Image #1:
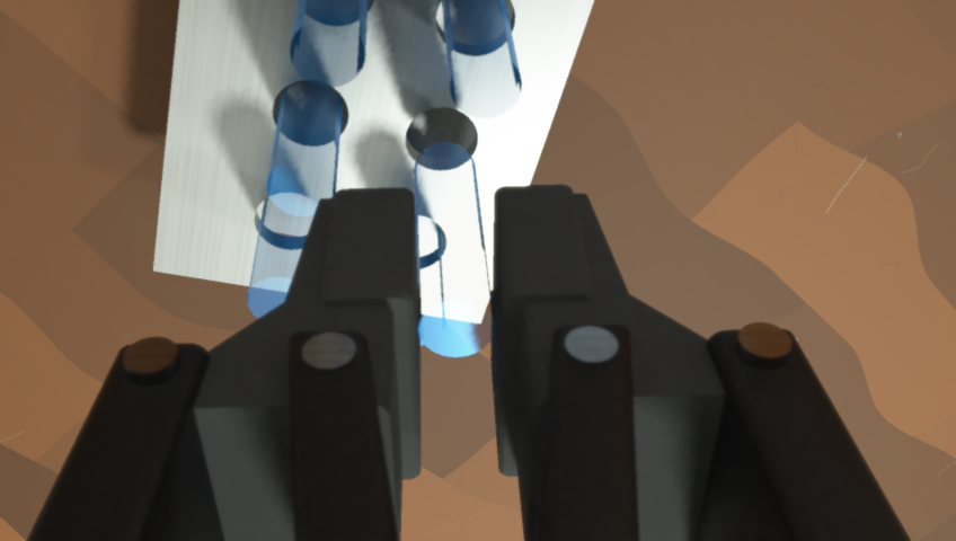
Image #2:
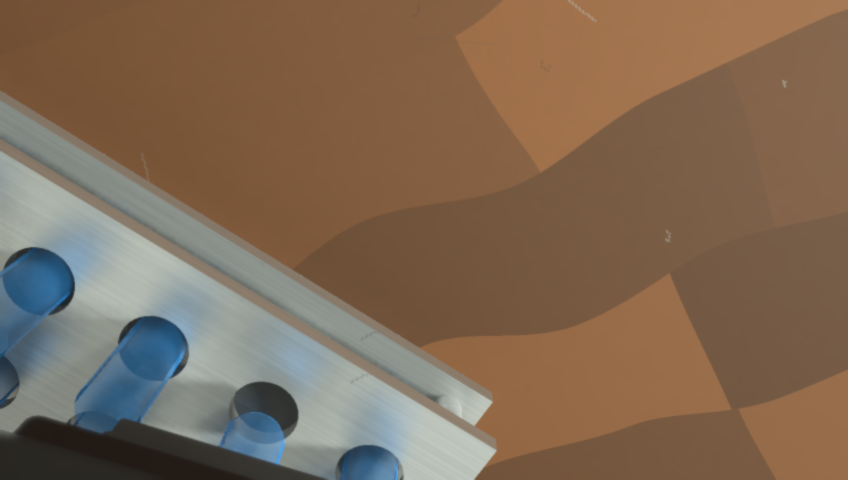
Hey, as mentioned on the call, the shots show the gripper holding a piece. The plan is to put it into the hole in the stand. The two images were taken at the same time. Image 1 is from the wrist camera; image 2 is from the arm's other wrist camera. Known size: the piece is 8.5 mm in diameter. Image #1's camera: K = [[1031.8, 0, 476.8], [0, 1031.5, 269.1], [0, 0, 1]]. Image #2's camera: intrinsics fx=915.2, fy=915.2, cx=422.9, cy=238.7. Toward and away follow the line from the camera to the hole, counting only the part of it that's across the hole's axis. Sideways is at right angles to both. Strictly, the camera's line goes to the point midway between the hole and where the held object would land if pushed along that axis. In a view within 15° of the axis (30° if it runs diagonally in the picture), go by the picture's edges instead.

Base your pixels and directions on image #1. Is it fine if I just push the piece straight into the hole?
Yes. It's lined up and straight, so guide it straight in.
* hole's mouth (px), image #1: [442, 139]
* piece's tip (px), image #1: [444, 166]
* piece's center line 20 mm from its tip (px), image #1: [451, 254]
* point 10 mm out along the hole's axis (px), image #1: [444, 178]
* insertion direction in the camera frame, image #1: [-0.07, -0.61, 0.79]
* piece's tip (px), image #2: [256, 436]
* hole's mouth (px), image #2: [263, 413]
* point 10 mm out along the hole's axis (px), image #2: [249, 448]
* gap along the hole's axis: 0.67 cm
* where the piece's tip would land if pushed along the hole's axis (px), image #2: [265, 412]
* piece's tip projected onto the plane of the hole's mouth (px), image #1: [442, 141]
